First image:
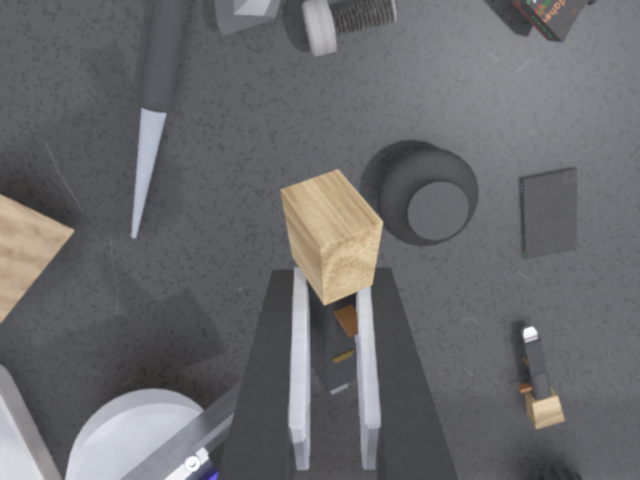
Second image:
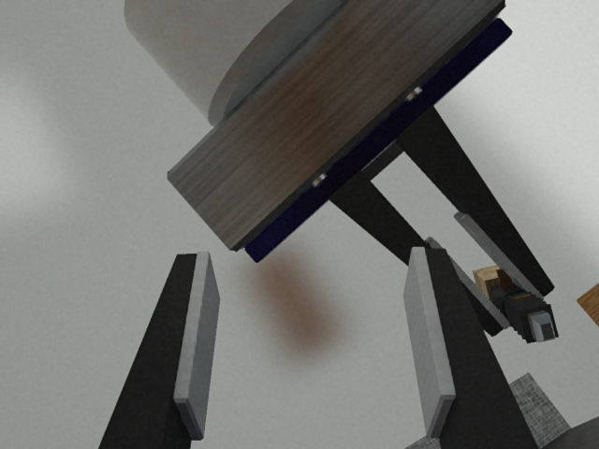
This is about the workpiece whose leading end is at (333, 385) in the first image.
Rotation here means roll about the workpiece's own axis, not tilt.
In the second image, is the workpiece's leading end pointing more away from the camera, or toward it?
toward
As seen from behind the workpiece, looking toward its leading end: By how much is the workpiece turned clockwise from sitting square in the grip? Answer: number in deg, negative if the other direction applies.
-27
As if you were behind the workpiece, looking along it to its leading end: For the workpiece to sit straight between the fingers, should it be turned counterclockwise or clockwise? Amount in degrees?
27 degrees clockwise
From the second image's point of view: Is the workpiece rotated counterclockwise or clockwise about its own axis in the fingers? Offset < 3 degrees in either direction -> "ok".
clockwise
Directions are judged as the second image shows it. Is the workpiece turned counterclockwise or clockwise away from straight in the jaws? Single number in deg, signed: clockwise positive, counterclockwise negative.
+27
